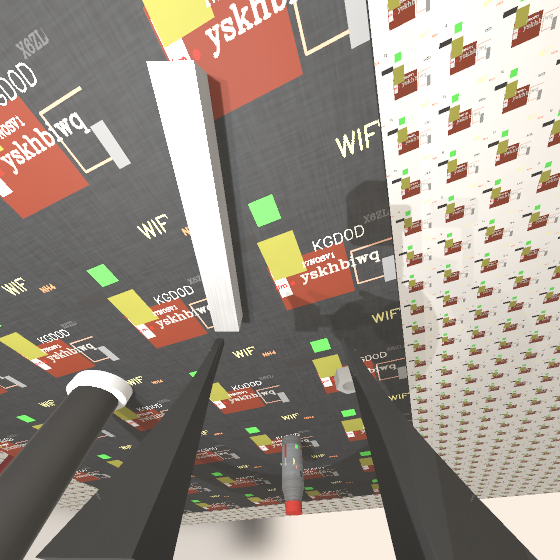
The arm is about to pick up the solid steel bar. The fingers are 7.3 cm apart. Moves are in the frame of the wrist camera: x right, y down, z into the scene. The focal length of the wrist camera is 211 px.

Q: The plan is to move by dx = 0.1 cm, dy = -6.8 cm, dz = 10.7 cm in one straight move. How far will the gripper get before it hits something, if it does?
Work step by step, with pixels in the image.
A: Path of the gripper's tip: [282, 340] to [282, 253]
Height above the table: 11.6 cm to -1.1 cm
After 11.7 cm, a finger hits the table at [316, 255].
Answer: About 11.7 cm
